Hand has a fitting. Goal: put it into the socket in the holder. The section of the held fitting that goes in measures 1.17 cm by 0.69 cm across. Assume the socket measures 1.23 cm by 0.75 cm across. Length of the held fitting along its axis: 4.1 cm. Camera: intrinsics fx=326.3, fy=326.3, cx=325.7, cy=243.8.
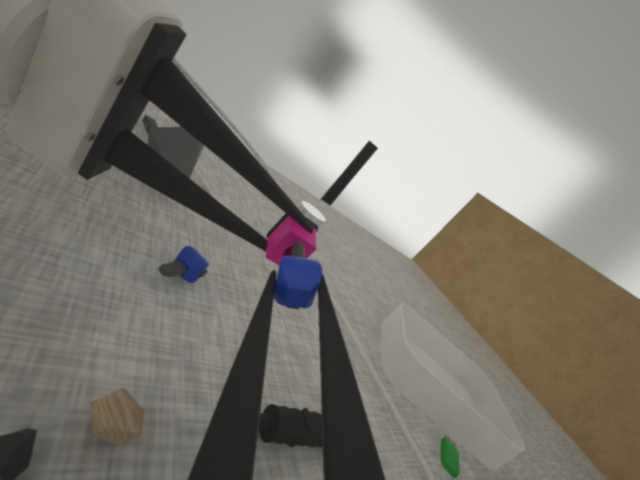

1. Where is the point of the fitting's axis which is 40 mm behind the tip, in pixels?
[297, 297]
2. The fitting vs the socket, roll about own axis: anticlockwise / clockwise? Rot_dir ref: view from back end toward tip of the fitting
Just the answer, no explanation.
anticlockwise
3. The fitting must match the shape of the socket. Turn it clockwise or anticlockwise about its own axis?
clockwise
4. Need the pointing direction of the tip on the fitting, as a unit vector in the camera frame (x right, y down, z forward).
[-0.06, -0.60, 0.80]
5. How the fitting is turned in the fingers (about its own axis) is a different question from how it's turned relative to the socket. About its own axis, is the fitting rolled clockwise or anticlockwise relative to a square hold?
clockwise
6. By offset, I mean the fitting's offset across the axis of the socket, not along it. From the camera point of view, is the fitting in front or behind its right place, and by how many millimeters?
In front, 6.4 mm
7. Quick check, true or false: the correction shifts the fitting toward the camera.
False
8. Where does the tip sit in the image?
[298, 246]
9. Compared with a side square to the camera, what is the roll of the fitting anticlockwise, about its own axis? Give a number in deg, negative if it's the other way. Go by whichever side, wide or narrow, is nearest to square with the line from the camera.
-9.8
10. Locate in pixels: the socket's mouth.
[290, 252]
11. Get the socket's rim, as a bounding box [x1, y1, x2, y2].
[282, 245, 299, 259]
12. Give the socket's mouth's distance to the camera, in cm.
19.2 cm
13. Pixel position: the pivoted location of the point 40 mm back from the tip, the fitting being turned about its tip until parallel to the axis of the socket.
[295, 297]
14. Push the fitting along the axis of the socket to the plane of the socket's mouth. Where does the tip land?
[298, 244]
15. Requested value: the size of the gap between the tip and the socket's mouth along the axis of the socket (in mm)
1.6 mm
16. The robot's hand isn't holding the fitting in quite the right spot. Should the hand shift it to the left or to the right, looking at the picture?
It should shift it to the left.
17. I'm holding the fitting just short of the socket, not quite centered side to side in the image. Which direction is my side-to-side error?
Rightward.
